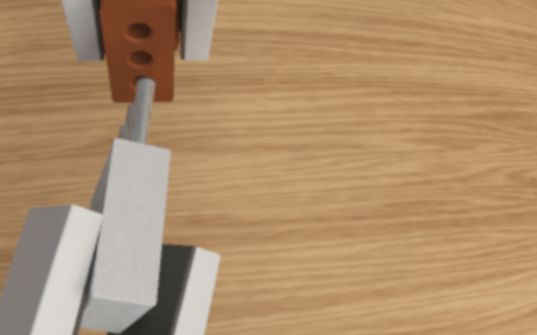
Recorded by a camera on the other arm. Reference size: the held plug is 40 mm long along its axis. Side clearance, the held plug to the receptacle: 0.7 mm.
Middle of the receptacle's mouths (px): x=140, y=59
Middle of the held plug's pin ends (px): x=135, y=108
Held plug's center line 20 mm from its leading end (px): x=122, y=201
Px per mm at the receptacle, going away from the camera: 3.2
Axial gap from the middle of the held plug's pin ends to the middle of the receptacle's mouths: 12.1 mm
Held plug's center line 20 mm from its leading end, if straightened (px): x=132, y=202
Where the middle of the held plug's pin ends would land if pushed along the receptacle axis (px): x=137, y=60
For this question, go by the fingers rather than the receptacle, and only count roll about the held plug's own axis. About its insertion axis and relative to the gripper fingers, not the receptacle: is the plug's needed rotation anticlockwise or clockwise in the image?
clockwise
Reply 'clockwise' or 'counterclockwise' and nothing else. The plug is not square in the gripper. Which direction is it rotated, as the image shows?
counterclockwise
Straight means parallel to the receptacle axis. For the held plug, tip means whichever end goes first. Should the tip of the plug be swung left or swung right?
It should be swung left.
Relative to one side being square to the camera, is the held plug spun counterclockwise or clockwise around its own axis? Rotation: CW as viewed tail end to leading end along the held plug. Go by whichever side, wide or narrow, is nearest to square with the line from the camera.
Clockwise
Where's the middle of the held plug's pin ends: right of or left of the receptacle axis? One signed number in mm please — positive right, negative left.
-0.6
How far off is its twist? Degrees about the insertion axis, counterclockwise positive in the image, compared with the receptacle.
-16
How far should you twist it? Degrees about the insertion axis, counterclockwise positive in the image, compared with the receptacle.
+16
